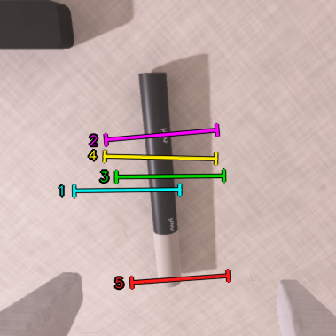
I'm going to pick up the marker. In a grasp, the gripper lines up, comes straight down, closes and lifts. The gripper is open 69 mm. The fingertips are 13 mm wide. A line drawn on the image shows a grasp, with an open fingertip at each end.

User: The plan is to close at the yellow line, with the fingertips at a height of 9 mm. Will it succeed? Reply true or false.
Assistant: true
